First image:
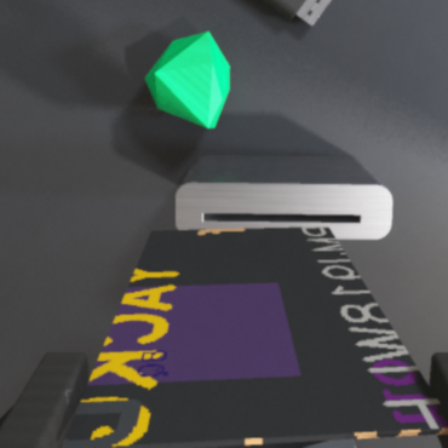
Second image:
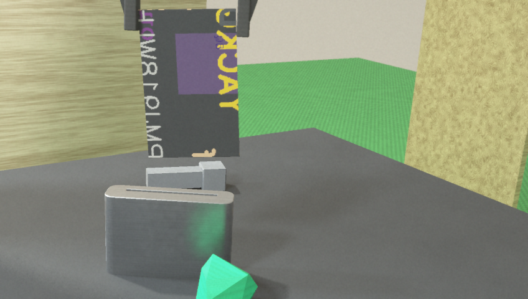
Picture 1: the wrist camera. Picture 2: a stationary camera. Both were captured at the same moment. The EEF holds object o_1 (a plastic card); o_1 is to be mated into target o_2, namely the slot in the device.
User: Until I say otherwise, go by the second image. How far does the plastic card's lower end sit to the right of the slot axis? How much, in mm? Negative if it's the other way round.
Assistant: 12.9
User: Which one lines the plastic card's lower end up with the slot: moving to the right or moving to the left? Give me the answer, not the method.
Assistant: left
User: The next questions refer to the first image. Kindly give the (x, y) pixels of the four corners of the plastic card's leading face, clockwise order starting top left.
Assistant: (156, 230), (324, 226), (323, 229), (156, 233)
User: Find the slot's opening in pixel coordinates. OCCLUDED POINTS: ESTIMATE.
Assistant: (281, 218)
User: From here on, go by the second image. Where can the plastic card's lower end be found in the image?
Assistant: (194, 157)
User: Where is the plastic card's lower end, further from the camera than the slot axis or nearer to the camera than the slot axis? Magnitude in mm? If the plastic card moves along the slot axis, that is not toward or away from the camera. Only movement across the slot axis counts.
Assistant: nearer, 6.2 mm
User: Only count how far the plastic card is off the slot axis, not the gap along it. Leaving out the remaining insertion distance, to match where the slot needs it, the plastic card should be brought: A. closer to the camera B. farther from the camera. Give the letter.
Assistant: B
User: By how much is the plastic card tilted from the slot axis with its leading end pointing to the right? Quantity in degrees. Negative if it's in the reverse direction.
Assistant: 4.1
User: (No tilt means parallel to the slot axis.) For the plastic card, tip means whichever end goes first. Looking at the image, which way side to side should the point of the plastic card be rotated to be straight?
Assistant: Left
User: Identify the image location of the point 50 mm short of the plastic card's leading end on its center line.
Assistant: (190, 73)
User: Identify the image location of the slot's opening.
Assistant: (171, 192)
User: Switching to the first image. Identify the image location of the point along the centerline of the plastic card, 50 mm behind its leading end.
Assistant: (249, 310)
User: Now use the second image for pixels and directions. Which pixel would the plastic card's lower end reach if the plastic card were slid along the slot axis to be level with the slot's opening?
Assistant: (193, 196)
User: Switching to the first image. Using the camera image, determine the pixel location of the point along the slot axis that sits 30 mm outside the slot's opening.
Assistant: (286, 250)
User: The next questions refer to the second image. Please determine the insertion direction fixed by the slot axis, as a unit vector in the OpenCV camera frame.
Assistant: [-0.06, 0.95, 0.31]
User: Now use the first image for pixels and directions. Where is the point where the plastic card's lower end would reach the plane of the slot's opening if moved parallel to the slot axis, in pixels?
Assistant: (243, 205)
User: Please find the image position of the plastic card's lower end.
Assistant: (241, 229)
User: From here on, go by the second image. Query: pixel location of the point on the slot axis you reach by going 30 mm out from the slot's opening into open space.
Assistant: (172, 145)
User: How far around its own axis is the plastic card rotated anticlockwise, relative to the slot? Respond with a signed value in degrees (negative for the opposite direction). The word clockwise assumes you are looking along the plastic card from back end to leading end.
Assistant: 0.7
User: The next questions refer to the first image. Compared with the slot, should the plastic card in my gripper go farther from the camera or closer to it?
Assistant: It should go farther from the camera.
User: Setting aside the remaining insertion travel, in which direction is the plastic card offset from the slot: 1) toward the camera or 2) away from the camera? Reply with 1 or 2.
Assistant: 1
